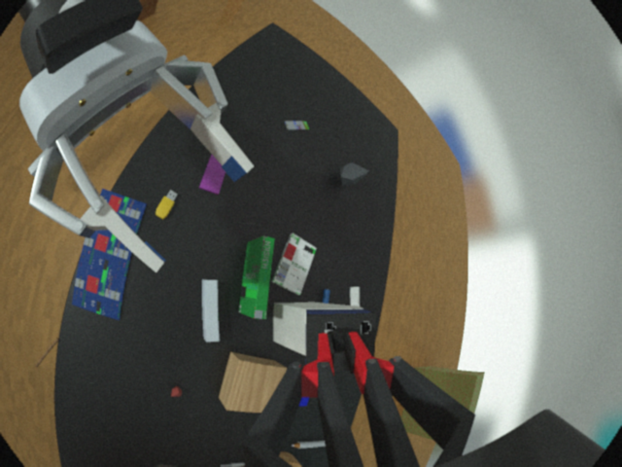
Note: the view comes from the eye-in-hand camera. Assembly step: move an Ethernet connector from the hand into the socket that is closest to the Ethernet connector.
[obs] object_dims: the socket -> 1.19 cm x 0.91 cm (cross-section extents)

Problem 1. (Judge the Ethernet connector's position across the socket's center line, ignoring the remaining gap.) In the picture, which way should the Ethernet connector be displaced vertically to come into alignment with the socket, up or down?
Up

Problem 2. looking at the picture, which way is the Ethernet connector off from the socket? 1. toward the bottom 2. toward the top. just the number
1

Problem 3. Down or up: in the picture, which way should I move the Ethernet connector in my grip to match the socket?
up

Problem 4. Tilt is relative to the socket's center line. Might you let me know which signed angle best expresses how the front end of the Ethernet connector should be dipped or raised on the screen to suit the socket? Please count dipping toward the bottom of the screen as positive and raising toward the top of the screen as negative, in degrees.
-2°

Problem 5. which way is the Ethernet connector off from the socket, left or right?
left

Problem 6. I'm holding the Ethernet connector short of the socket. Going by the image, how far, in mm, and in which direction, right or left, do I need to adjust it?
3 mm, right

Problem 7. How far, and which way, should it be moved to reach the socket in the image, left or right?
3 mm right

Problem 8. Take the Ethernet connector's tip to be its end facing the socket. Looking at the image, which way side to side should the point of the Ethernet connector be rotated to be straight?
Right
